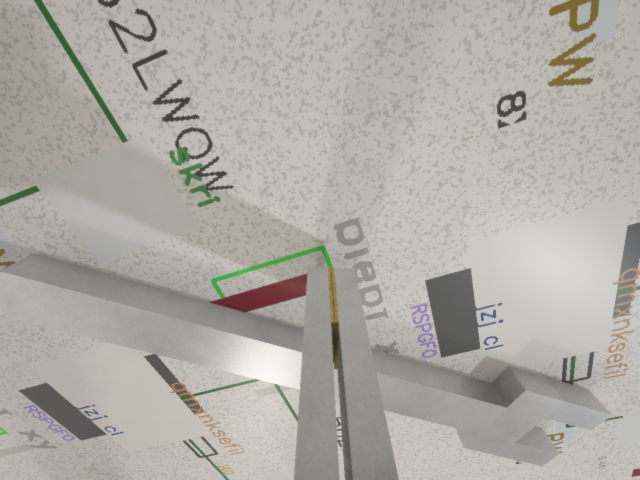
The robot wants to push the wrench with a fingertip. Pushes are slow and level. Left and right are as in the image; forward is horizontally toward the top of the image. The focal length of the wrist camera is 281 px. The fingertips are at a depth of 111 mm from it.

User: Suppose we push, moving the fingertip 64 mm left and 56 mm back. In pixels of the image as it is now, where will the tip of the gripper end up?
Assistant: (195, 382)

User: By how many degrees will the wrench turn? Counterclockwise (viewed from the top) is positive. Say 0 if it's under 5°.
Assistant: 19

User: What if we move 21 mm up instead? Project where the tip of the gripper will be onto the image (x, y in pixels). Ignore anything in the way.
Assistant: (333, 327)
